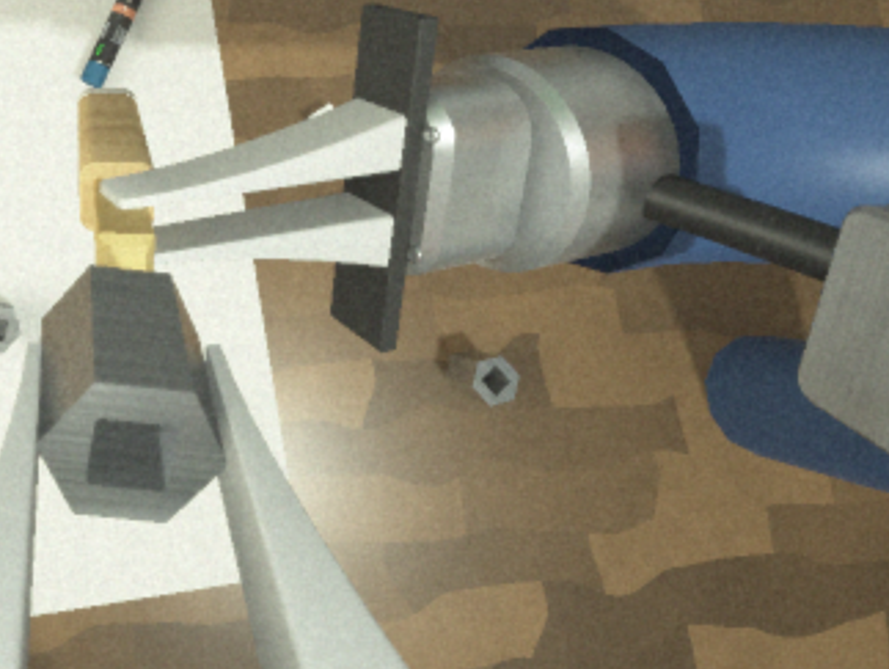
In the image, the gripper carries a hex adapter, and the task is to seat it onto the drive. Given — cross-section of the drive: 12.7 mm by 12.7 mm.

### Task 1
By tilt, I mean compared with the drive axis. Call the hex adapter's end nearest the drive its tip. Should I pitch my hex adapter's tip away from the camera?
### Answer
Yes.

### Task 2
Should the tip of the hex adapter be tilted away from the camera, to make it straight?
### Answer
Yes

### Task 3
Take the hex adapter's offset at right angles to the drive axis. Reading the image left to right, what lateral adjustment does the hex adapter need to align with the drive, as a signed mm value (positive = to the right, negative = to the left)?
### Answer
+2.7 mm

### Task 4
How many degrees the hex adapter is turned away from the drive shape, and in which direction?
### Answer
7° clockwise

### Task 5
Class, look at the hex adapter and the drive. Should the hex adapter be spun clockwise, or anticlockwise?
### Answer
anticlockwise

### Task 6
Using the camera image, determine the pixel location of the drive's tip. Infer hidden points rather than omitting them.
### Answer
[126, 263]

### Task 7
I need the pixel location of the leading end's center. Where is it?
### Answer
[120, 326]

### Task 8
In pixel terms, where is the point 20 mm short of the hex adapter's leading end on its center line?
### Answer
[126, 398]

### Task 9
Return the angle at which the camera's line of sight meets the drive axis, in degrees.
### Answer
27

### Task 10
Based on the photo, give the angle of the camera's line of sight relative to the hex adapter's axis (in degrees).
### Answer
36

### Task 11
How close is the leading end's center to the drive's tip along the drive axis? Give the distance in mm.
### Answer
24.8 mm

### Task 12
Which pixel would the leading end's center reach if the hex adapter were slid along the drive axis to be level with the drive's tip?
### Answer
[114, 266]

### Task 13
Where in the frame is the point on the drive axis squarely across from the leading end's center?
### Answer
[134, 323]

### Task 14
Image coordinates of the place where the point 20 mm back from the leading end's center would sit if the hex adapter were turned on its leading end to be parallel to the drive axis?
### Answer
[126, 389]
